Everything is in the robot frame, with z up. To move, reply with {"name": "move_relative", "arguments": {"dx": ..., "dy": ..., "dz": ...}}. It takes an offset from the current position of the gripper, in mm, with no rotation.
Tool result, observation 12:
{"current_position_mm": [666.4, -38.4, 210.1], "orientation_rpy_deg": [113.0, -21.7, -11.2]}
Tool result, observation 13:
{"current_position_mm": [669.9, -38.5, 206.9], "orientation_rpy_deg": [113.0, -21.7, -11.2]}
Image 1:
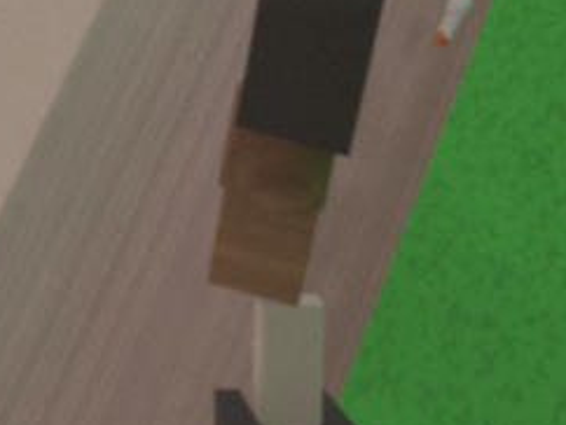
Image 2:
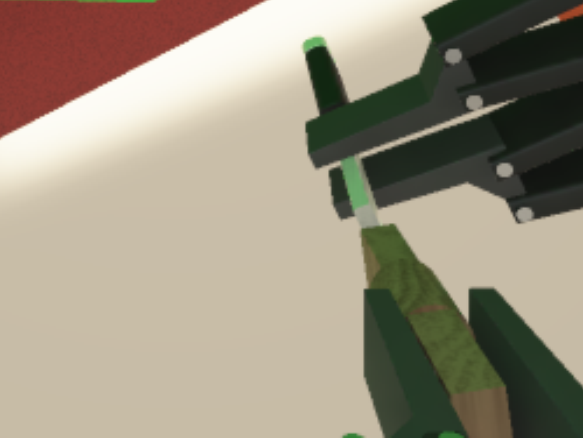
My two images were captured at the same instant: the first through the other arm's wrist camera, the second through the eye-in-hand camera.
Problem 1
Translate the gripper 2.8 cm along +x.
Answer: {"name": "move_relative", "arguments": {"dx": 28.0, "dy": 0.0, "dz": 0.0}}

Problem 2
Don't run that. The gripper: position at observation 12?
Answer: [666.4, -38.4, 210.1]

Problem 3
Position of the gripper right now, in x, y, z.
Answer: [669.9, -38.5, 206.9]
